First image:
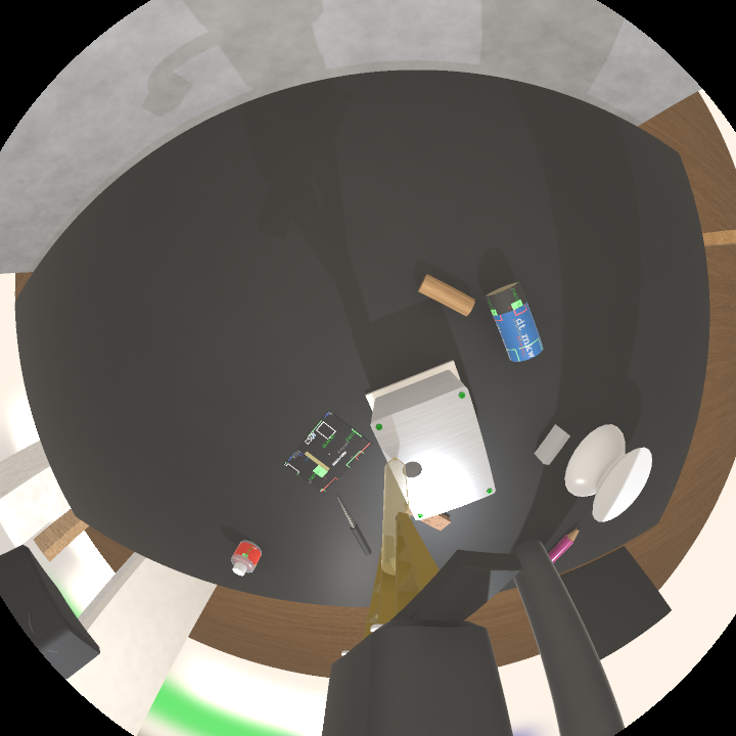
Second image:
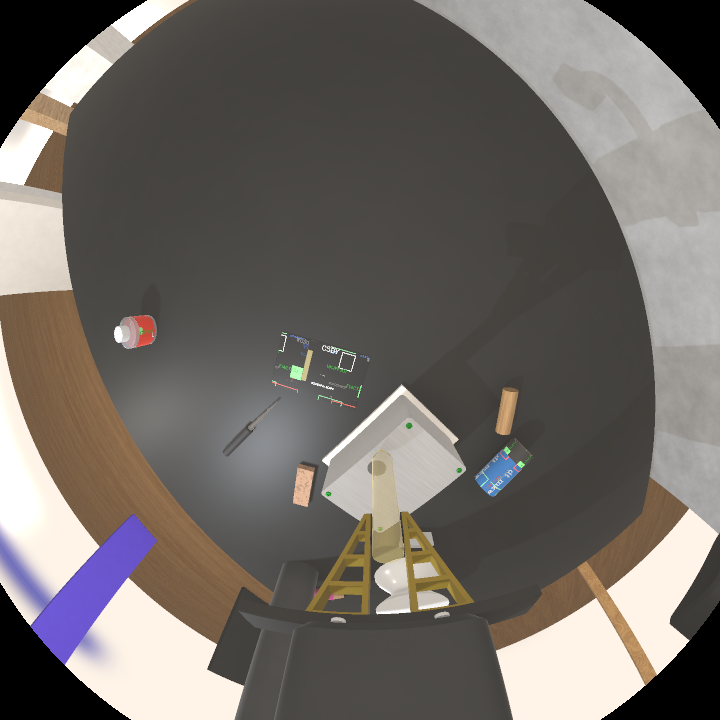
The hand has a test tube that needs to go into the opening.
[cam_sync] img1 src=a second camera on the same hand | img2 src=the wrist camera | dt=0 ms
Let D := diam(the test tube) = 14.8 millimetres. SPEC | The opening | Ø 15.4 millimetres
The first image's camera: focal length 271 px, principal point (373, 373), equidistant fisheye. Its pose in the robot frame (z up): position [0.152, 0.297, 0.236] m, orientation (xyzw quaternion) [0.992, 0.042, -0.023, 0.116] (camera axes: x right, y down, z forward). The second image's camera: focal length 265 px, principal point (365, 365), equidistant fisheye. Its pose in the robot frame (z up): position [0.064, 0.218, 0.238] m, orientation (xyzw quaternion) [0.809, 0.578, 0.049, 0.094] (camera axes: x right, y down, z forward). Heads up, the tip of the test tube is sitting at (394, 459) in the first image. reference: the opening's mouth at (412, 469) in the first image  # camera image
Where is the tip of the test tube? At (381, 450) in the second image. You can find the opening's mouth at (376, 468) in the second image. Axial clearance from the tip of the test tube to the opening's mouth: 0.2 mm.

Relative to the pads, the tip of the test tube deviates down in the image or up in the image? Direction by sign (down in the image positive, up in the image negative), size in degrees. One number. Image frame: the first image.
1
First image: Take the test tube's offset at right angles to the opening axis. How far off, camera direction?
11.3 mm too close to the camera.
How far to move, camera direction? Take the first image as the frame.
11.3 mm away from the camera.
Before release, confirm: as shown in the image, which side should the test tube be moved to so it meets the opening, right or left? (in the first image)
Right
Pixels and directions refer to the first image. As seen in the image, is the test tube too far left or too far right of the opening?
Too far left
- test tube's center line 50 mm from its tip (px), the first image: (396, 500)
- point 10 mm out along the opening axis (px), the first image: (413, 477)
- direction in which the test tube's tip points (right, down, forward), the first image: [0.05, -0.22, 0.97]
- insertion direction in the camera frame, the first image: [0.05, -0.23, 0.97]
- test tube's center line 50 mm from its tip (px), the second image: (384, 491)
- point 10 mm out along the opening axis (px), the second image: (376, 475)
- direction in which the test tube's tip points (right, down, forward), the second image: [0.02, -0.21, 0.98]
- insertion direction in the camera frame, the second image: [0.03, -0.21, 0.98]
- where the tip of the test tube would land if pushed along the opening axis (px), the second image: (381, 450)
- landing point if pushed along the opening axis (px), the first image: (394, 459)
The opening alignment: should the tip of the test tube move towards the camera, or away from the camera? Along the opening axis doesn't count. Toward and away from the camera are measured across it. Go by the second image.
away
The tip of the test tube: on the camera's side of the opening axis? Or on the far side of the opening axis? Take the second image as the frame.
camera's side
